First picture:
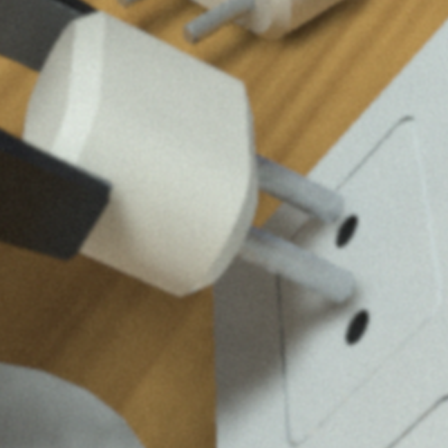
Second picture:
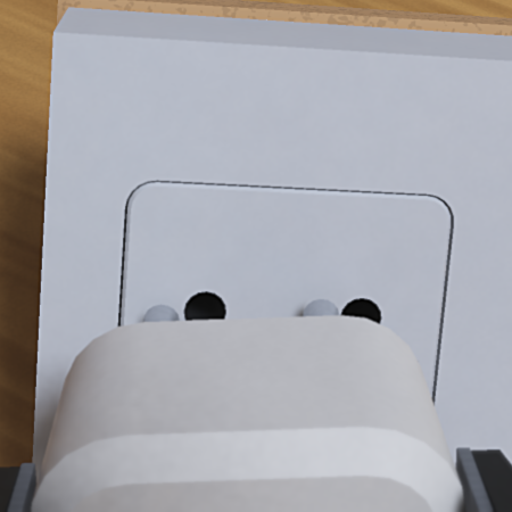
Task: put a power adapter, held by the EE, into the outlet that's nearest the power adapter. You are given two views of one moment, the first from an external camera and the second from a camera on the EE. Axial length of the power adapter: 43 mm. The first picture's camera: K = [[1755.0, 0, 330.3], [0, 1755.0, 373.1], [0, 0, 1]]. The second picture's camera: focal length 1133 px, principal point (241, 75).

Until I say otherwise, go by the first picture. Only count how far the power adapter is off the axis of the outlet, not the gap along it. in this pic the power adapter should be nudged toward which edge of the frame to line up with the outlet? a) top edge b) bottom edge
b

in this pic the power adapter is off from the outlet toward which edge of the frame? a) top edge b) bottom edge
a

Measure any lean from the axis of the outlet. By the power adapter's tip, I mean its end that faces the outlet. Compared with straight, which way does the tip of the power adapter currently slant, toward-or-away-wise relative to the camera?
Toward the camera

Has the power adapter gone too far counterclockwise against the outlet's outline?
Yes

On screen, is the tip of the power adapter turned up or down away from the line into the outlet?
up

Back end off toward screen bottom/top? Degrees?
Toward screen bottom, 2°

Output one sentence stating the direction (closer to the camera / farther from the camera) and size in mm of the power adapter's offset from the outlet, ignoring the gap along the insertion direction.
The power adapter is 4.4 mm farther from the camera.

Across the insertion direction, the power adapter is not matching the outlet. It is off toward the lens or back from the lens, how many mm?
Back from the lens, 4.4 mm.

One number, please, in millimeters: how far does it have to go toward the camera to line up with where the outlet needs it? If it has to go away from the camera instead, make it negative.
+4.4 mm
